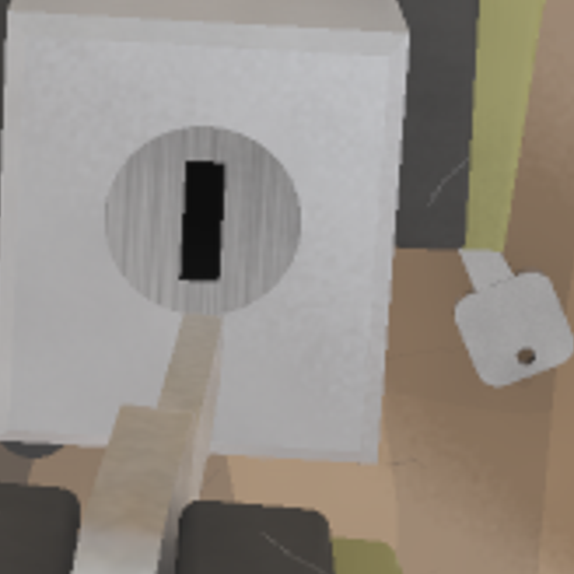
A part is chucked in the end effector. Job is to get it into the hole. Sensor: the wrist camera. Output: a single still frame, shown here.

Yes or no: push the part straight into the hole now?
No. Swing the part's tail end 5 degrees right, pivoting on its tip. Move the part 1 mm to the near side. Then guide it straight in.

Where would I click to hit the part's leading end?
(202, 364)

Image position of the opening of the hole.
(202, 221)

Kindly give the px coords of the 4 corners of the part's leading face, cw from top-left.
(184, 342), (223, 347), (219, 386), (181, 381)

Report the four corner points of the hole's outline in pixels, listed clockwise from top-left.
(185, 160), (226, 162), (219, 282), (179, 280)

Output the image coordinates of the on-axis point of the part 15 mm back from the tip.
(179, 454)

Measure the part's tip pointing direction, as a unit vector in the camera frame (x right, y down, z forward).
[0.13, -0.19, 0.97]

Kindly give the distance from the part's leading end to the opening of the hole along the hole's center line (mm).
27

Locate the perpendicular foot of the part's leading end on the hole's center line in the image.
(201, 343)

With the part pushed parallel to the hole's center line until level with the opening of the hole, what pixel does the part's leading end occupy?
(203, 239)
